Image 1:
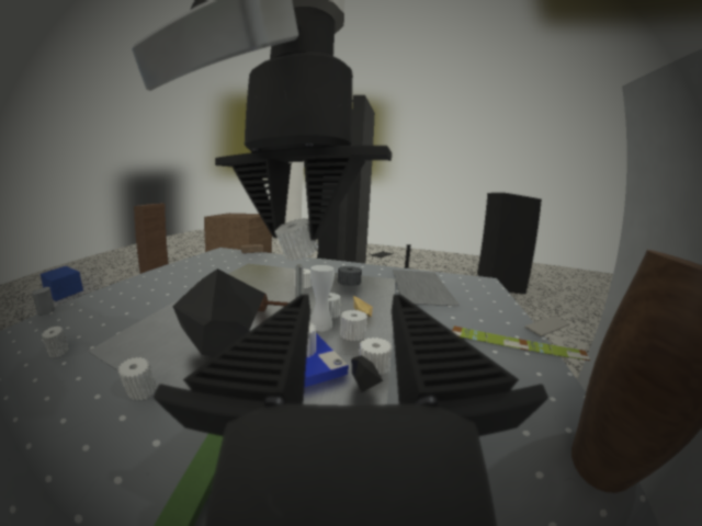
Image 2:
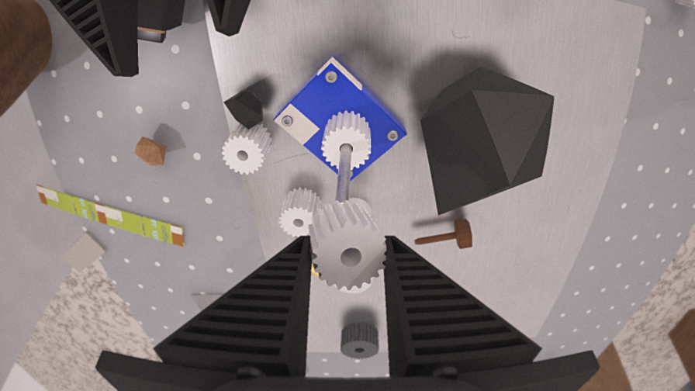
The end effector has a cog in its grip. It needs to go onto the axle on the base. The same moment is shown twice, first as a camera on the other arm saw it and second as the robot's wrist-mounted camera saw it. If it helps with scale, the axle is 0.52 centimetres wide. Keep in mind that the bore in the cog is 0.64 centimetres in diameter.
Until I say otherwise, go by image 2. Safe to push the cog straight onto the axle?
No. Swing the cog's rear end 11° to the left and 19° further from the camera, pivoting on its leading end. Shift the cog 3.2 mm nearer to the camera. Then slide it straight on.
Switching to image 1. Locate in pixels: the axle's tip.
[299, 264]
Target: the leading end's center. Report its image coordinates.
[301, 251]
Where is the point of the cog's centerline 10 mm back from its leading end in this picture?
[296, 238]
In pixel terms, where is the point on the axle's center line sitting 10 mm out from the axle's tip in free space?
[299, 250]
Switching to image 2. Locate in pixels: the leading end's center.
[340, 232]
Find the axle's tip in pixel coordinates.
[341, 210]
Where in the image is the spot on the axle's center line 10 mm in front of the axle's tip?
[339, 228]
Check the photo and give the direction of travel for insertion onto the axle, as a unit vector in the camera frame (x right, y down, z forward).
[0.03, -0.58, 0.81]
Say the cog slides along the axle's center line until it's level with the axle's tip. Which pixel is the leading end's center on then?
[341, 217]
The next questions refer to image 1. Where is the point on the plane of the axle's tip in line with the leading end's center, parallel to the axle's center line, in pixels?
[301, 263]
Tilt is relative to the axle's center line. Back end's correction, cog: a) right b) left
a
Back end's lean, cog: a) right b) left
b
